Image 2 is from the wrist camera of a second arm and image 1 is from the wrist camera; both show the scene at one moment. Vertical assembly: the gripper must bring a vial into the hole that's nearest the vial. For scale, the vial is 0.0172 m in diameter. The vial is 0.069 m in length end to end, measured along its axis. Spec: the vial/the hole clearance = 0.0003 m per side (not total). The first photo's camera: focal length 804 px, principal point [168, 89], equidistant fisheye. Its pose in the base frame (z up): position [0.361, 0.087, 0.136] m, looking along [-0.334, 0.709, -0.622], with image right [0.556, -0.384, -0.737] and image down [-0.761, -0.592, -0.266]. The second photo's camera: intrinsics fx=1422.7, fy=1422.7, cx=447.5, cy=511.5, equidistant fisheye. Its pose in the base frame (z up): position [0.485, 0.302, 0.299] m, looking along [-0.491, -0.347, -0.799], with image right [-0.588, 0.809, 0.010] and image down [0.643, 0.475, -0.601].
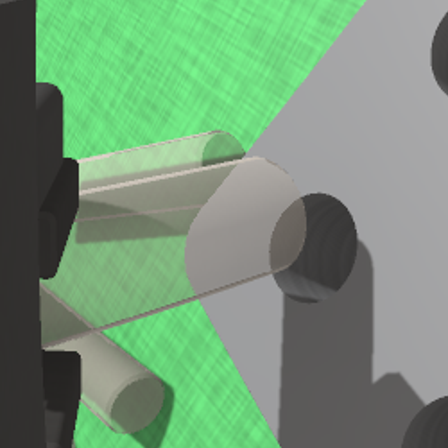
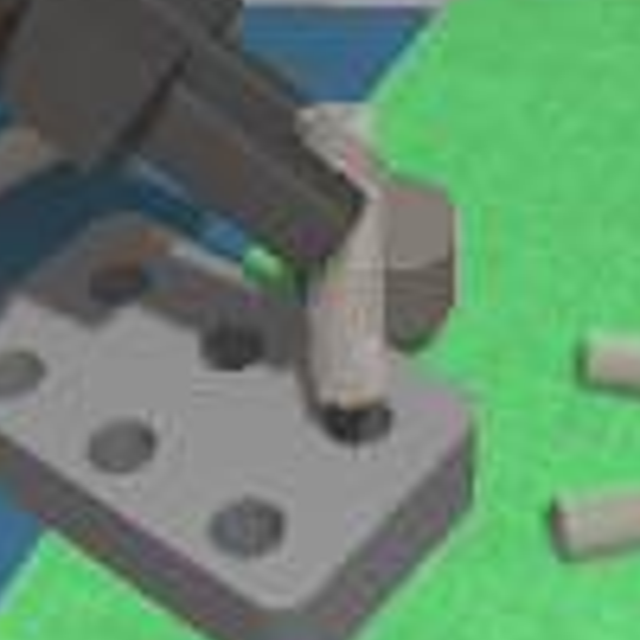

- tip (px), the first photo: [265, 214]
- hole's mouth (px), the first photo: [311, 247]
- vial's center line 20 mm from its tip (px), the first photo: [161, 242]
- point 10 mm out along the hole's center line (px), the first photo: [271, 239]
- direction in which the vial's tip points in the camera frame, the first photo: [0.76, -0.08, 0.65]
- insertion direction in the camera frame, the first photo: [0.74, 0.27, 0.62]
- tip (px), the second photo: [349, 392]
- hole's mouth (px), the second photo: [357, 418]
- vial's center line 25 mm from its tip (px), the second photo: [345, 295]
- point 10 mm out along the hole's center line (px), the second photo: [355, 391]
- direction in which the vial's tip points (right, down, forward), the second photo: [0.01, 0.84, 0.54]
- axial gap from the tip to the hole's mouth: 13.7 mm
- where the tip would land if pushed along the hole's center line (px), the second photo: [351, 429]
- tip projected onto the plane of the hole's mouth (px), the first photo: [321, 227]
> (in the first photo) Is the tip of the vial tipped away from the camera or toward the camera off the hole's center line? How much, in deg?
1° away
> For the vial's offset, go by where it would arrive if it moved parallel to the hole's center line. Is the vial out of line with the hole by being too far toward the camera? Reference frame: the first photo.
Yes
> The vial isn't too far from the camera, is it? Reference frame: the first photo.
No, it isn't.
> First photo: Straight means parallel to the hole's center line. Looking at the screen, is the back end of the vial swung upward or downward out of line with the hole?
downward
